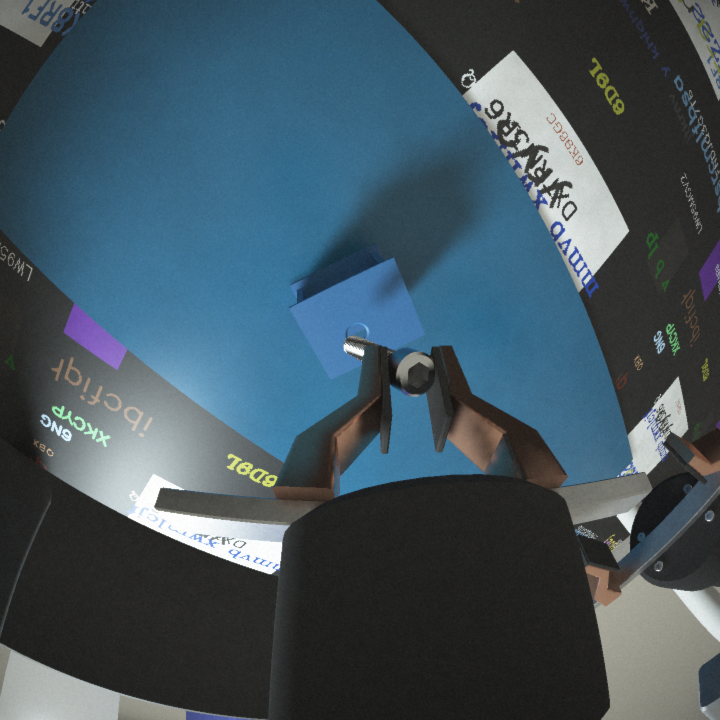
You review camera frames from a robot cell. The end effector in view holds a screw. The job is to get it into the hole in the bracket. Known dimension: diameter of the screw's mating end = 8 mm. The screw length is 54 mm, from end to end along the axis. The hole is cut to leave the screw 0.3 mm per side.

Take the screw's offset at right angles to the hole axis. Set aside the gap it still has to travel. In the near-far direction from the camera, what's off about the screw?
It's too near the camera.
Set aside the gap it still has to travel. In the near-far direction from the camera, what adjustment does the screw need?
Move it farther from the camera.
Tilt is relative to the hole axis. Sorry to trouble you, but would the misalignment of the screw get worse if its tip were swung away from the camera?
Yes
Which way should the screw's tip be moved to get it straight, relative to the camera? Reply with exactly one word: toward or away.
toward
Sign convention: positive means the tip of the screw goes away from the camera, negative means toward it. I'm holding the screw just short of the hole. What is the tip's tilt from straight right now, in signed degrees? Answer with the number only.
12
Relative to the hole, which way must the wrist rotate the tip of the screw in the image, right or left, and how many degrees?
Right, 15 degrees
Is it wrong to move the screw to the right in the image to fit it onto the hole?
No
